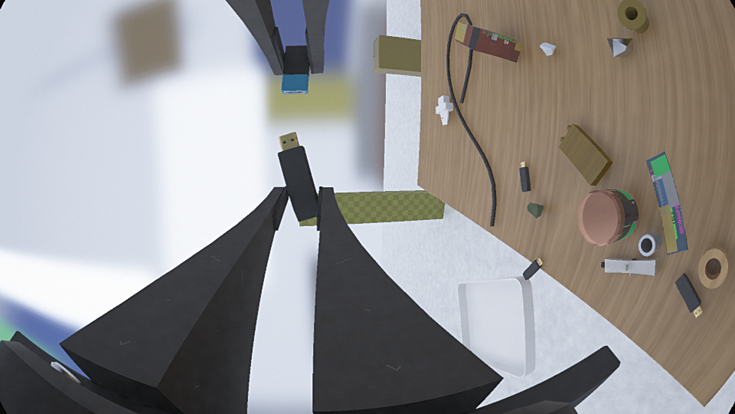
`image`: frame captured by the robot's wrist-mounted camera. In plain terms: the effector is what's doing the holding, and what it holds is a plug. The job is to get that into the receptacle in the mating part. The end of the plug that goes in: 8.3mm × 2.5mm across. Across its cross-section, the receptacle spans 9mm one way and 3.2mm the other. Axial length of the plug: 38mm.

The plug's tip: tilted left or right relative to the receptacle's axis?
left
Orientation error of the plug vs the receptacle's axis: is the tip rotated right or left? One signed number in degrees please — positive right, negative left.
-16
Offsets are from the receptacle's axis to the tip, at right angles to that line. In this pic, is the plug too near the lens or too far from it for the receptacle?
Too near
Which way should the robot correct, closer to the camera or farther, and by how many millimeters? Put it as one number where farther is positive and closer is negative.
+7.5 mm
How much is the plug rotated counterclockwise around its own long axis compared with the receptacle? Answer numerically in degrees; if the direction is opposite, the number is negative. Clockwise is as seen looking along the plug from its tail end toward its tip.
0
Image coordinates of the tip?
(286, 134)
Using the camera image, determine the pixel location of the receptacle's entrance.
(294, 92)
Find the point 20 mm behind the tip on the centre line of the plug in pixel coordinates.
(298, 178)
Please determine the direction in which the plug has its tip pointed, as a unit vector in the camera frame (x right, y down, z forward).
[-0.25, -0.95, -0.17]
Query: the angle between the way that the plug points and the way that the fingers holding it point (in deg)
74
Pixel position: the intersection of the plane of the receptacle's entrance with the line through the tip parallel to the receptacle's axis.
(289, 87)
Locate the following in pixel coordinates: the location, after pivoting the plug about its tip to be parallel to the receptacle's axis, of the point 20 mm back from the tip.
(286, 179)
